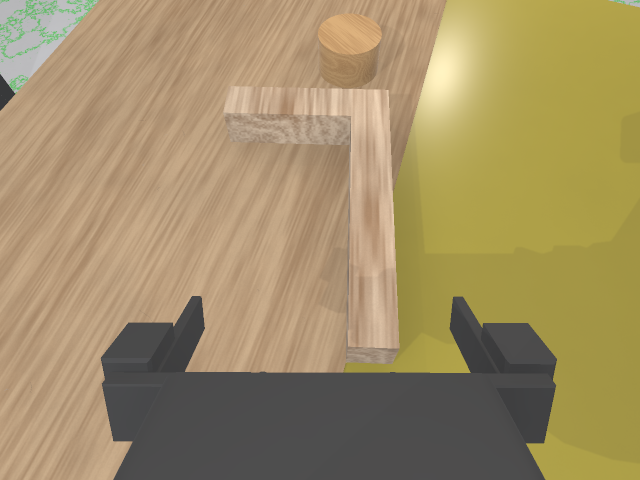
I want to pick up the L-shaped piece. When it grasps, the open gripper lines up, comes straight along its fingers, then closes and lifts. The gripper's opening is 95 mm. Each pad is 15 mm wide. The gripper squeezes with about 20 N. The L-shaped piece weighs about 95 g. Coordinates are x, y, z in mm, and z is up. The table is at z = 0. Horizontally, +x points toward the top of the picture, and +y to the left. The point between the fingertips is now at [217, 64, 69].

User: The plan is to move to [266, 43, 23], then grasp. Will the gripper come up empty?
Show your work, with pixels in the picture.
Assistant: Open fingertips: [275, 256] and [457, 256]
Their height above the table: 23 mm
Way in: clear.
The fingers overlap it by 14 mm from their tips.
Width at the pads: 23 mm
Once gripped, the pads press on it about 5° from head-on.
Weight: about 95 g
Center of mass: [341, 177]
The pads can hold that.
Answer: No

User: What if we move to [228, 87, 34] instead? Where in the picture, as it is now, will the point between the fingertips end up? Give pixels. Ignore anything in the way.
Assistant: [277, 317]

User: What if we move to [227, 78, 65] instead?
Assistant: [292, 294]
